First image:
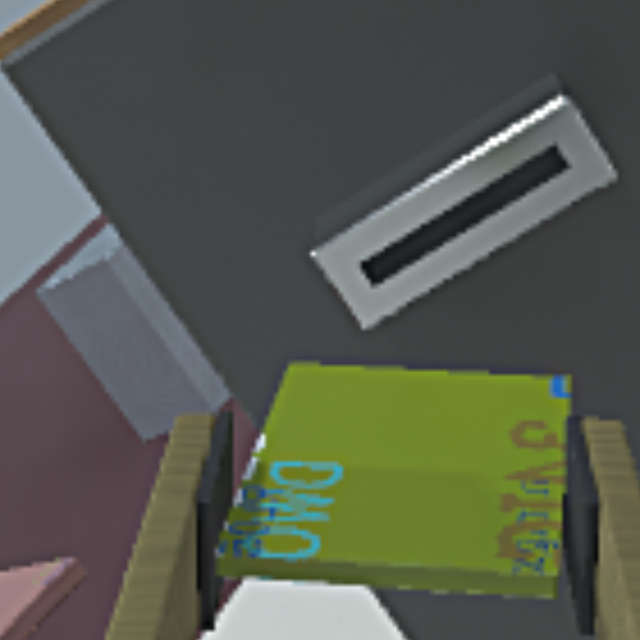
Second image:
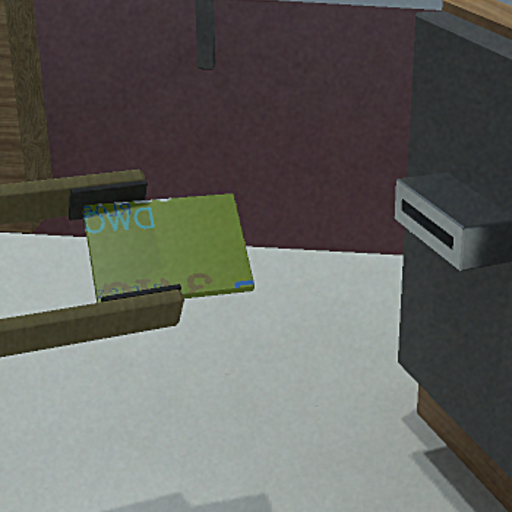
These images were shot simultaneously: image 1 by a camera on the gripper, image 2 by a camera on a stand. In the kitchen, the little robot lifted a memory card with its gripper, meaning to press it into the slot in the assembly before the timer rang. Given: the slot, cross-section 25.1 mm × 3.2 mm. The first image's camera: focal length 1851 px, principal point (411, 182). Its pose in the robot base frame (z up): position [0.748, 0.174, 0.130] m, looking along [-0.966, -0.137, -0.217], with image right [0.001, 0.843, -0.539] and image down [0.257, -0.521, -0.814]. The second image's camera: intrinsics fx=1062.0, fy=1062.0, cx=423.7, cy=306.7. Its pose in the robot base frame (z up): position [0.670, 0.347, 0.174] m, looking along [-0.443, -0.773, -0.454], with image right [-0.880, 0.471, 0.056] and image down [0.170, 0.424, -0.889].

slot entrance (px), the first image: (463, 216)
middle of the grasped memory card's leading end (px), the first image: (429, 380)
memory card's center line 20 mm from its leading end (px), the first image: (403, 492)
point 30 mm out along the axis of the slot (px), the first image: (472, 306)
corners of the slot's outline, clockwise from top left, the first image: (357, 264), (555, 143), (571, 167), (373, 288)
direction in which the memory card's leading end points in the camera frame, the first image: [0.11, -0.32, 0.94]
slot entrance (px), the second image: (426, 223)
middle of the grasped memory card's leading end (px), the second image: (243, 241)
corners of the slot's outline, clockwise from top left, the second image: (402, 198), (453, 237), (452, 250), (401, 210)
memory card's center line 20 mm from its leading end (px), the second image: (149, 250)
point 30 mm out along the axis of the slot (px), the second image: (305, 241)
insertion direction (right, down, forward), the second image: [0.88, -0.17, 0.44]
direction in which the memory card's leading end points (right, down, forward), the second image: [0.93, -0.12, 0.34]
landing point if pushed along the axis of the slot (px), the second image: (416, 215)
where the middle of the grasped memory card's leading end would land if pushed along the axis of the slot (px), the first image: (425, 238)
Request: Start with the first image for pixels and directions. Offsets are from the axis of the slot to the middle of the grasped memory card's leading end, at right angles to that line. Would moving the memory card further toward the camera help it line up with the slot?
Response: Yes
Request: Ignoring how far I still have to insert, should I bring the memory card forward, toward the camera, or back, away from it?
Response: I should bring it forward.
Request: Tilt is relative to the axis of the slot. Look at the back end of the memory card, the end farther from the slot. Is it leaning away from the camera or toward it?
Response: Away
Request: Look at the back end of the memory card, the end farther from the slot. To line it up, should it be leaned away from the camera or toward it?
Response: Toward it
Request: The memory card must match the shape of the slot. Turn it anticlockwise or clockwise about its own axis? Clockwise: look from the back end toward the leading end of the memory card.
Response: anticlockwise
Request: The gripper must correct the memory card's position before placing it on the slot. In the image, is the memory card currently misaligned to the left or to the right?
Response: To the left
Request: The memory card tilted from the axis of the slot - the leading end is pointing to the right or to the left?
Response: right
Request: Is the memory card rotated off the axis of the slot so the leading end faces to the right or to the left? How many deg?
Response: 6° right
